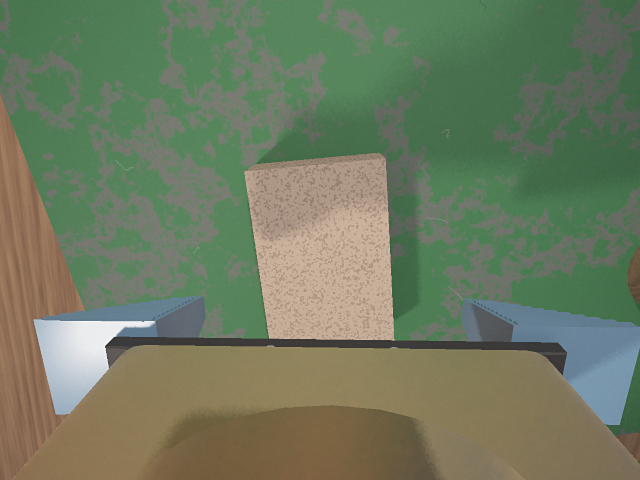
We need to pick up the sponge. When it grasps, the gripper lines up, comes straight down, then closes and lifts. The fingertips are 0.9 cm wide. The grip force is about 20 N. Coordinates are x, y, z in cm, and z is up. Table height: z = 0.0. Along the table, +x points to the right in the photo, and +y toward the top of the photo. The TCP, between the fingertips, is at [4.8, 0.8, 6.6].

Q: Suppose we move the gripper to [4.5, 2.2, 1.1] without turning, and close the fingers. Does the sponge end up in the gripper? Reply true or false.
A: true
